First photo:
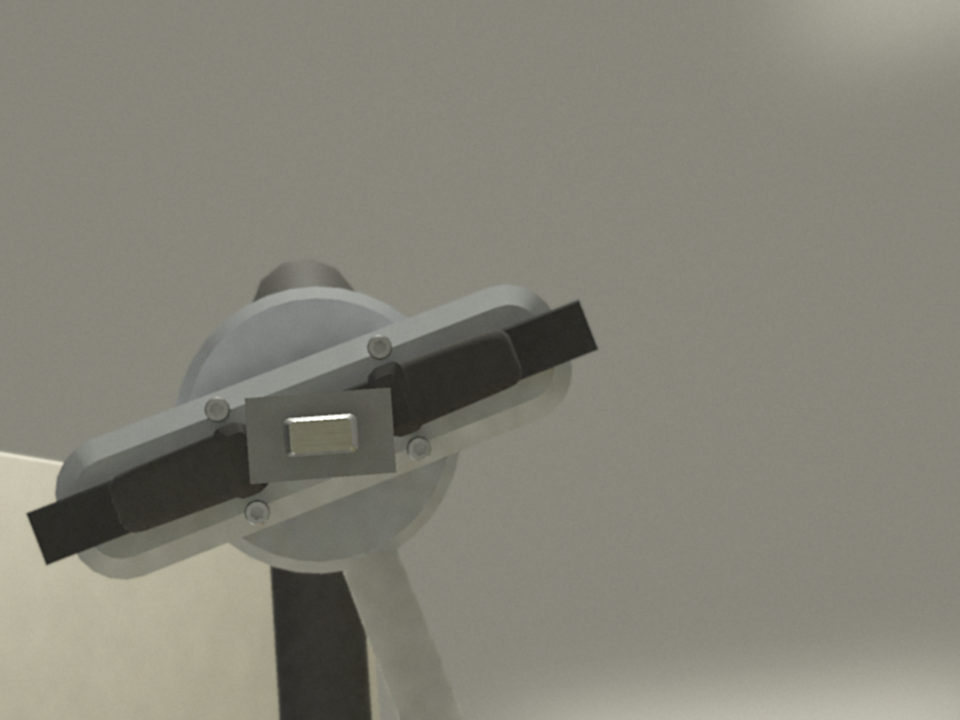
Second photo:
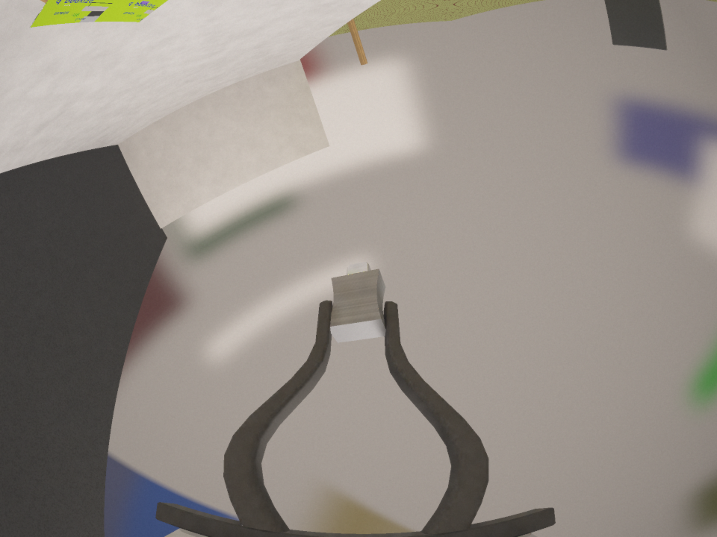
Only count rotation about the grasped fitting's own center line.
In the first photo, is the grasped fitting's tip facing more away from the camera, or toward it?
Toward
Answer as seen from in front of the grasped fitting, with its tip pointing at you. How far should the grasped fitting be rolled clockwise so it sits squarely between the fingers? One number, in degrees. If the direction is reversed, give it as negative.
-17
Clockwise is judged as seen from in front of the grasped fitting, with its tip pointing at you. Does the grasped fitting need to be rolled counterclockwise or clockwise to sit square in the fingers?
Counterclockwise
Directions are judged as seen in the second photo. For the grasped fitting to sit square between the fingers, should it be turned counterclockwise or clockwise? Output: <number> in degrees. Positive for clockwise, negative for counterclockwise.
17
